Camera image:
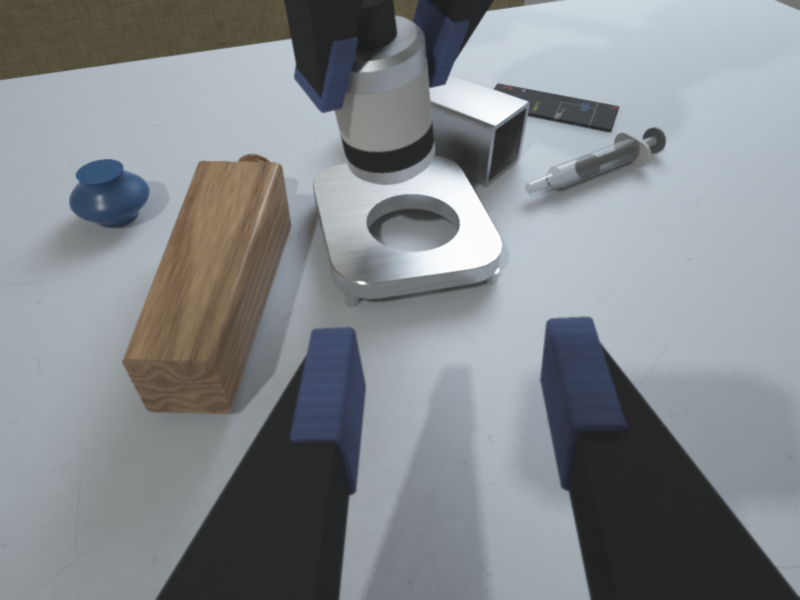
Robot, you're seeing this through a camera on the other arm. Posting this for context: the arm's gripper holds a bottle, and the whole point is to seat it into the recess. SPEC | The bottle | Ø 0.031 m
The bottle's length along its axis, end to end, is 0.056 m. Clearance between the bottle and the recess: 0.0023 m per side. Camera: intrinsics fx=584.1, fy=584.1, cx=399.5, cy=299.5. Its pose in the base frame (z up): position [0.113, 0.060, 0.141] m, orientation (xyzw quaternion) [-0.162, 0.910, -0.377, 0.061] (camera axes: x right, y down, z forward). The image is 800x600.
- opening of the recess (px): x=413, y=221
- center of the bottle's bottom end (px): x=391, y=159
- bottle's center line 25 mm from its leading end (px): x=381, y=96
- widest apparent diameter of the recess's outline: 94 px
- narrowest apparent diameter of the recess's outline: 58 px
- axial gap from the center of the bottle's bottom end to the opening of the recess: 23.9 mm
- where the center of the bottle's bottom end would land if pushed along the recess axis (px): x=391, y=214
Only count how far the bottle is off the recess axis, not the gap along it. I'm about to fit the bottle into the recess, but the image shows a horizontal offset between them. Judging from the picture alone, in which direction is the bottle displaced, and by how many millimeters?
Left, 8.3 mm.
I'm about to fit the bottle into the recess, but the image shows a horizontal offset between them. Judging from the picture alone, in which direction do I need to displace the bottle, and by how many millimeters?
Right, 8.3 mm.
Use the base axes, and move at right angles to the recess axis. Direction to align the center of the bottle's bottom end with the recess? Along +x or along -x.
-x
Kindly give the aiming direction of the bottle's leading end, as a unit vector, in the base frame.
[-0.09, -0.15, -0.99]
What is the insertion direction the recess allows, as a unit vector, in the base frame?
[0.00, 0.00, -1.00]
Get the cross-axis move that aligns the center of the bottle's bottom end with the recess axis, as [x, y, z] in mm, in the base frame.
[-9.2, 1.1, 0.0]
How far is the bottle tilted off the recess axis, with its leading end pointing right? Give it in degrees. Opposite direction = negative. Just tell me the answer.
8
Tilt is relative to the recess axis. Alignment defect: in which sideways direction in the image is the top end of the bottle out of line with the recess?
Left
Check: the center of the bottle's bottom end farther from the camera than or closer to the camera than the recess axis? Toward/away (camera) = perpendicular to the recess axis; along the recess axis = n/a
farther
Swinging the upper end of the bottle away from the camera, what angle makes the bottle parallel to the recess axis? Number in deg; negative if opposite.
6
